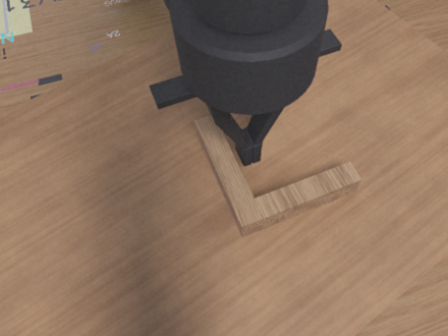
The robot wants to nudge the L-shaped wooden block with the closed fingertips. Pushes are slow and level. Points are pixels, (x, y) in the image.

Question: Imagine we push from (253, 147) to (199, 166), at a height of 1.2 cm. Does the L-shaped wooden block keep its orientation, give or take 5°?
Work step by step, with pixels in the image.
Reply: In the image, it goes mostly left.
The center of mass is at (262, 182).
The push's line passes above the center of mass.
Pushing left, above the center of mass, turns it counterclockwise.
Answer: No
